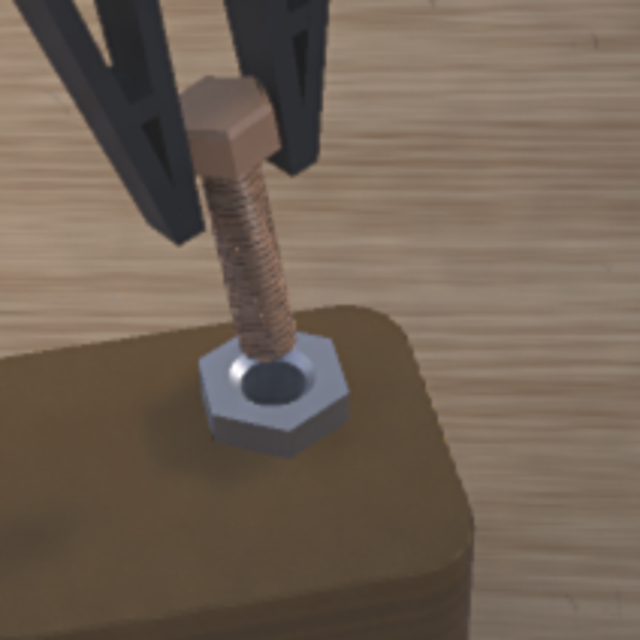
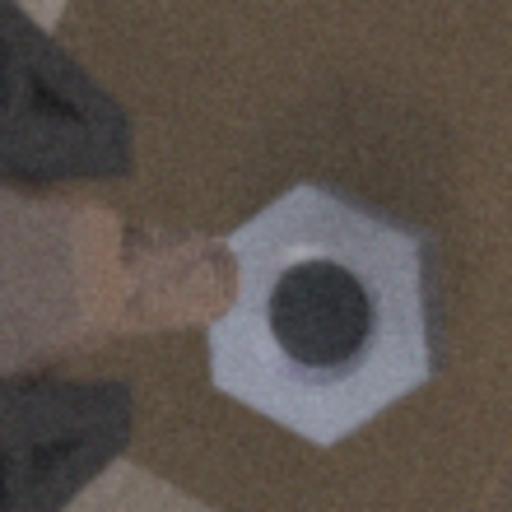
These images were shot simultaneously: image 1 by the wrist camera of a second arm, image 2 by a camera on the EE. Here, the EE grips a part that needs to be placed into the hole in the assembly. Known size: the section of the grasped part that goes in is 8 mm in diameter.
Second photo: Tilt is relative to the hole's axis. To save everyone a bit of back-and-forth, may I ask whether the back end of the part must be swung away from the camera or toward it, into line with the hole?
Away
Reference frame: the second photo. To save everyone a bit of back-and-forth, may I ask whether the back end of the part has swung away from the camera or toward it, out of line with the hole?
Toward
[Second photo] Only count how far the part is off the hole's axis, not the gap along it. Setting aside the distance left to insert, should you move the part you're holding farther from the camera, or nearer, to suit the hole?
Nearer
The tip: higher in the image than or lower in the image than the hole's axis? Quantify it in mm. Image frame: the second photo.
5.2 mm higher
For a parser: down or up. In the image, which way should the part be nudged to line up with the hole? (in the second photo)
down
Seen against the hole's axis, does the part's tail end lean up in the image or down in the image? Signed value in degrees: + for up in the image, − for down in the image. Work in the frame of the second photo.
4
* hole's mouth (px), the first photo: [272, 376]
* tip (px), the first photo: [268, 343]
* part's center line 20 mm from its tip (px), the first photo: [243, 227]
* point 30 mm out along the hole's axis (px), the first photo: [266, 209]
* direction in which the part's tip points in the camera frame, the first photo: [0.19, 0.74, 0.64]
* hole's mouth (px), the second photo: [312, 315]
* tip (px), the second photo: [197, 279]
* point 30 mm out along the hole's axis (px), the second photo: [160, 359]
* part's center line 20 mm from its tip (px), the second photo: [107, 279]
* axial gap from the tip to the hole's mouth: 12.2 mm
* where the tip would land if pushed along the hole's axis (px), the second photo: [256, 265]
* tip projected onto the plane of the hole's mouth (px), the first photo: [271, 408]
